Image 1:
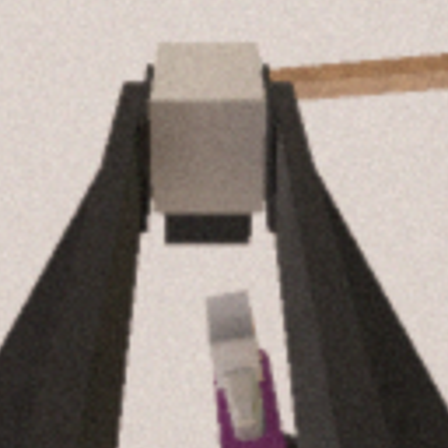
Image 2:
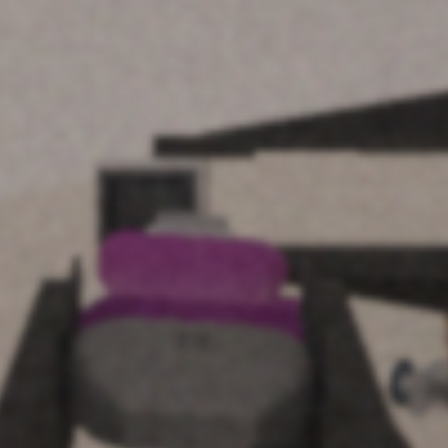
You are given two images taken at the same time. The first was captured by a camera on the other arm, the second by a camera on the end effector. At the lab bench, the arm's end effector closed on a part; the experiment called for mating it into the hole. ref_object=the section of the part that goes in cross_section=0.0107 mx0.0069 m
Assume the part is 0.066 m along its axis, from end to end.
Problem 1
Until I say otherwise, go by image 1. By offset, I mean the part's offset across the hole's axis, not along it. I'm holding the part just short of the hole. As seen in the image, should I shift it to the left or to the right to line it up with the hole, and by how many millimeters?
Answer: To the left, 3 mm

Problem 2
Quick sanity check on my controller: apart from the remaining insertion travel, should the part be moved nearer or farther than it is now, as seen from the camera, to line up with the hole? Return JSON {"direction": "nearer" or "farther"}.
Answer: {"direction": "farther"}

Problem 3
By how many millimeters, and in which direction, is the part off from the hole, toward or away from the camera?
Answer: 7 mm toward the camera

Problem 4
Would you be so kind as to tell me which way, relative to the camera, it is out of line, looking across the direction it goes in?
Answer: Toward the camera

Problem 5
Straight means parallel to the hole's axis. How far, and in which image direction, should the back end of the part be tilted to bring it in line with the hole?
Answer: 10.1° to the left

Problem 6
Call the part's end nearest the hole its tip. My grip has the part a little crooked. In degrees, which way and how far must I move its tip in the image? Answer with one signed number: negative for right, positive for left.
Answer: -10.1°
